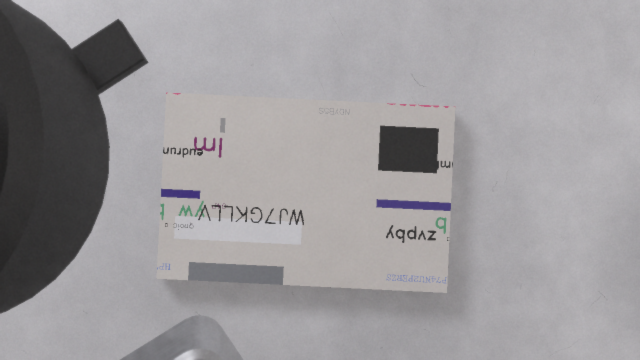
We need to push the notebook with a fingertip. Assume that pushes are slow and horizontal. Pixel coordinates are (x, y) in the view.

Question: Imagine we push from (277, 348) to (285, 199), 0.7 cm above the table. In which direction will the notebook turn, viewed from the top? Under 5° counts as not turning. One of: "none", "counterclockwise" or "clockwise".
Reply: clockwise
